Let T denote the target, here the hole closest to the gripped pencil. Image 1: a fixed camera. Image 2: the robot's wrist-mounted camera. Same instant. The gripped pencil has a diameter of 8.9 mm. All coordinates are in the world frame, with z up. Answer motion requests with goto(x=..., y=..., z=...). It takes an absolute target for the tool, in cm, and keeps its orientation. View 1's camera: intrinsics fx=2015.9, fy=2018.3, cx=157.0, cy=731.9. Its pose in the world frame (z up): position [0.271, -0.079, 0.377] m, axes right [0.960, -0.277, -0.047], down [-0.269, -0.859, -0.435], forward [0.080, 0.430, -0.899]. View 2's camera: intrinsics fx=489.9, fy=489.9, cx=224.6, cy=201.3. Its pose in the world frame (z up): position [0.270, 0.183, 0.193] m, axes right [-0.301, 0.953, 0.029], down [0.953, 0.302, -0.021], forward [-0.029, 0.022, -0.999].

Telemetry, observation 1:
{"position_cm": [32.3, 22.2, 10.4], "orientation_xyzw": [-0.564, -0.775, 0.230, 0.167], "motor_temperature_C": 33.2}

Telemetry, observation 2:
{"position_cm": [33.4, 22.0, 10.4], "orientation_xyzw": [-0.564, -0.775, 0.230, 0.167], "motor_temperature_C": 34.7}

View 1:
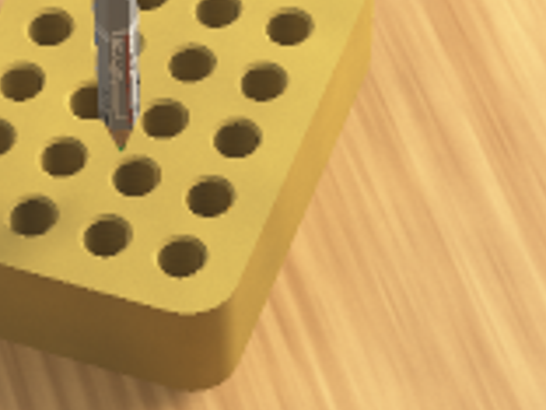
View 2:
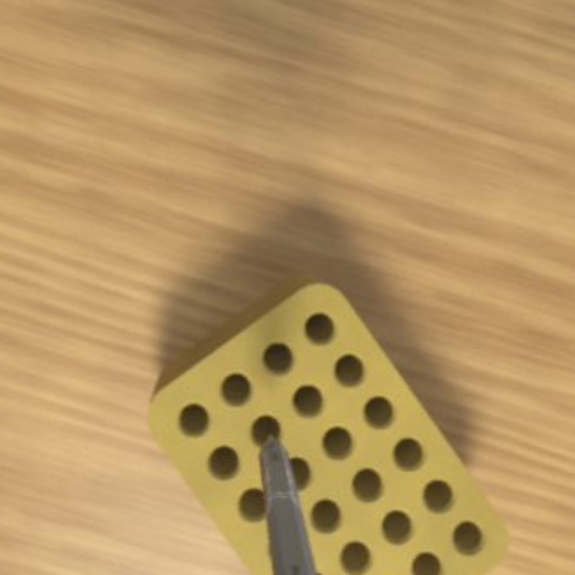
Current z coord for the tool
10.4 cm
